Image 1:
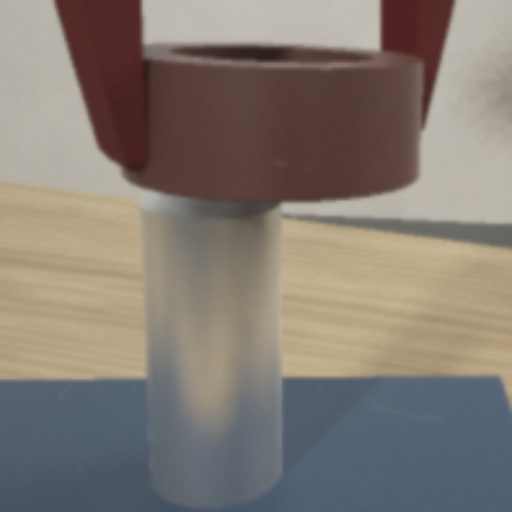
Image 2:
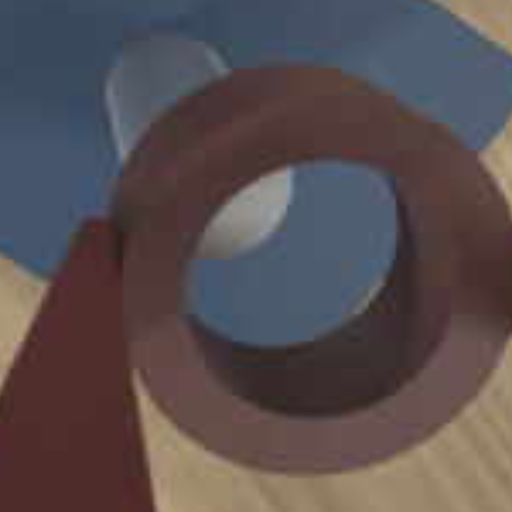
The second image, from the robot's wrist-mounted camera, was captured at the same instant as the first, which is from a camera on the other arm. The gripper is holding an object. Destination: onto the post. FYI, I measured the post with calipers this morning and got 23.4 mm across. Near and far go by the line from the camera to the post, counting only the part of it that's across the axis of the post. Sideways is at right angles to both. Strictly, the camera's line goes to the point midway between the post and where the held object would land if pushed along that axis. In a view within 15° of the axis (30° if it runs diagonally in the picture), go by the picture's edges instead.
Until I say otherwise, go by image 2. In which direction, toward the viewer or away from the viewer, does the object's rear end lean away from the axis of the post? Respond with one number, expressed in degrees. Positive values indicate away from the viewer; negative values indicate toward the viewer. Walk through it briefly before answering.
Leading end at (280, 236)
20 mm back along its center line: (321, 293)
If it were straight, that would be at (317, 300)
The difference has a component of 4.4 px toward the viewer
At about 7.36 px/mm, that's 4.4 / 7.36 = 0.6 mm
Its rear end leans asin(0.6 / 20) = 2° that way, so its leading end points away from the viewer
Answer: -2
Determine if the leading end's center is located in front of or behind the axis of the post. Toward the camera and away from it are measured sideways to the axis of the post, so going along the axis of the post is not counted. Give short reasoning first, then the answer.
Image 2: leading end at (280, 236), post at (211, 185)
Image 1: leading end at (275, 172), post at (211, 200)
Let g be the gap along the axis, d the offset away from image 2's camera, and s the offset to the right in image 2
s ≈ 5.2 mm
In image 2 it looks 10.4 mm out along the axis: 0.38 g + 0.92 d - 0.04 s = 10.4
In image 1 it looks 4.8 mm out along the axis: 0.96 g - 0.15 d + 0.22 s = 4.8
Solving: g = 5.3 mm, d = 9.4 mm
Answer: Behind
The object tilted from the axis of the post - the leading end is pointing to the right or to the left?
Left
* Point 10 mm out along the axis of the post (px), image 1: (210, 143)
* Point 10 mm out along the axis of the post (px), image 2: (223, 211)
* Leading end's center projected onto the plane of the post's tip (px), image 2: (271, 221)
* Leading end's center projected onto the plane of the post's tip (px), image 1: (275, 201)
